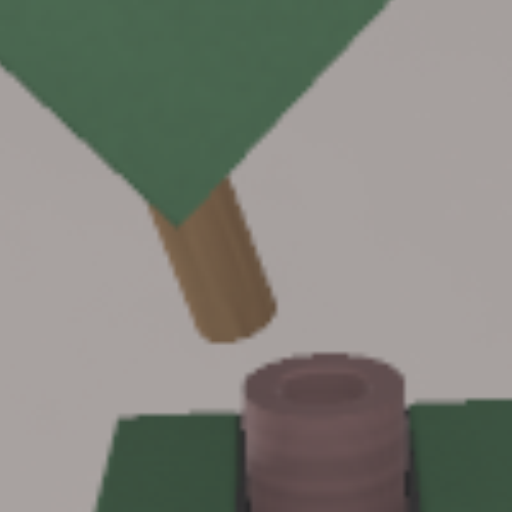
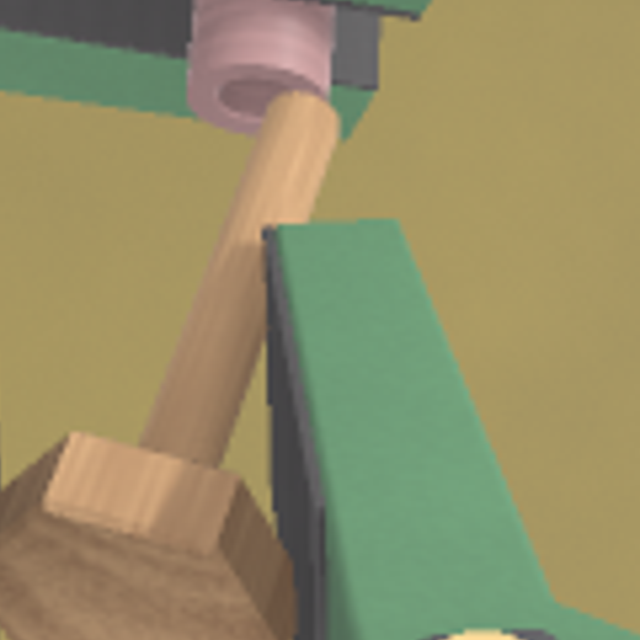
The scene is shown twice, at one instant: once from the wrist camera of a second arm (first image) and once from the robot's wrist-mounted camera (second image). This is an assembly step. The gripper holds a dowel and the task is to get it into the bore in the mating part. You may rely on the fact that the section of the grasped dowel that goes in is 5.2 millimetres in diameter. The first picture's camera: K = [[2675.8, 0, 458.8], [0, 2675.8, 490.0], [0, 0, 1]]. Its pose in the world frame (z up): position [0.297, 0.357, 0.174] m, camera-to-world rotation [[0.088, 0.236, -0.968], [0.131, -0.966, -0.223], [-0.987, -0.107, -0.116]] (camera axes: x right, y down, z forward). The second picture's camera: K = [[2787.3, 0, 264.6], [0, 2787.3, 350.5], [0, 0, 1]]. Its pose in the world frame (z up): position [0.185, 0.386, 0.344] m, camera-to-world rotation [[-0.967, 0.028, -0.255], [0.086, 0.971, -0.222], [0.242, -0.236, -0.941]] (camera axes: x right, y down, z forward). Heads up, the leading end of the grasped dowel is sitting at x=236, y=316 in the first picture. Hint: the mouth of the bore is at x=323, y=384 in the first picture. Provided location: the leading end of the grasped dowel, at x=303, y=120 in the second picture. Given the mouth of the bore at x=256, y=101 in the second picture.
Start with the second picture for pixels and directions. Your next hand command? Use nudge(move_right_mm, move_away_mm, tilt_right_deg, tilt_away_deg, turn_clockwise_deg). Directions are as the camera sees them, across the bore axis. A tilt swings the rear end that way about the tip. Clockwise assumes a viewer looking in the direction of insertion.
nudge(-3.3, 4.6, 11, 18, 0)
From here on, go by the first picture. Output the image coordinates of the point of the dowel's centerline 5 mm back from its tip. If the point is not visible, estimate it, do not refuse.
x=211, y=252
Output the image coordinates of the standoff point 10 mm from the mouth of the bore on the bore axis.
x=317, y=231
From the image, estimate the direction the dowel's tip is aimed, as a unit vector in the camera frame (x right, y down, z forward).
[0.24, 0.73, 0.64]
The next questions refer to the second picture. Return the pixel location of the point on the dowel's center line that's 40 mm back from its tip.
x=138, y=567
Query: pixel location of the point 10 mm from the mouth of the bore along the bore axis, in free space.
x=246, y=227
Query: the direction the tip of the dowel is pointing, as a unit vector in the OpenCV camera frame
[0.25, -0.71, 0.66]
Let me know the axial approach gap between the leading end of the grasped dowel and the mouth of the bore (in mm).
3.9 mm
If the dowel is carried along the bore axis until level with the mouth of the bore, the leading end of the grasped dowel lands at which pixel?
x=306, y=71
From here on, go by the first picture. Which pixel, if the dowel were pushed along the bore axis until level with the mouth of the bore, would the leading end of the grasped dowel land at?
x=239, y=374
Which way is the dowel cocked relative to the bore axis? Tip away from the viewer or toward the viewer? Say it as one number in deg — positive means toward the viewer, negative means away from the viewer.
-15.1
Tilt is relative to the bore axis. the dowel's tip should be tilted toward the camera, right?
yes
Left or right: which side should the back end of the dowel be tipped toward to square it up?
Right
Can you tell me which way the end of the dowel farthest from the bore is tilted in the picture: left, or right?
Left
